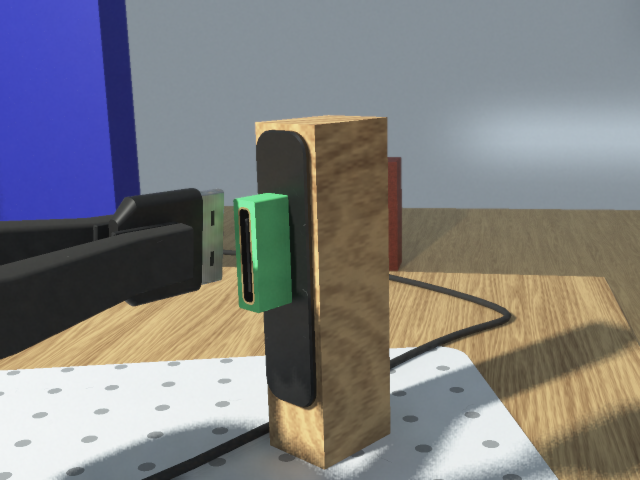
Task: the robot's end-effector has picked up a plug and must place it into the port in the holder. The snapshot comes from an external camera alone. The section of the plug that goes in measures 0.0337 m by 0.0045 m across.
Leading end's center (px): [219, 234]
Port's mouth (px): [246, 256]
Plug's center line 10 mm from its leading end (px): [197, 239]
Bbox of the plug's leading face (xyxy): [214, 187, 224, 281]
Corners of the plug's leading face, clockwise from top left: [216, 187], [224, 190], [222, 281], [214, 277]
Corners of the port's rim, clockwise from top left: [239, 208], [248, 210], [253, 303], [244, 300]
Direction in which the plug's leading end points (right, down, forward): [0.70, -0.16, 0.70]
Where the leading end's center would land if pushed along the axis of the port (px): [231, 232]
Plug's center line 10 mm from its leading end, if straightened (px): [197, 239]
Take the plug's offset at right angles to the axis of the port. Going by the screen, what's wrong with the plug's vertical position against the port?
It's high
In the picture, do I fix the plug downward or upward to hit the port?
Fix it downward in the picture.
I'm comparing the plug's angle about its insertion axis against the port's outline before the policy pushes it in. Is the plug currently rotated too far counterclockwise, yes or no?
No.
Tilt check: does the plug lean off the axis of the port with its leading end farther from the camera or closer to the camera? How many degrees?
0 degrees
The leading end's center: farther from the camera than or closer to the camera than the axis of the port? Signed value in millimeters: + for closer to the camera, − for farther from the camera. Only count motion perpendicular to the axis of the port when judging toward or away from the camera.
-5.3
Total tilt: 1 degree
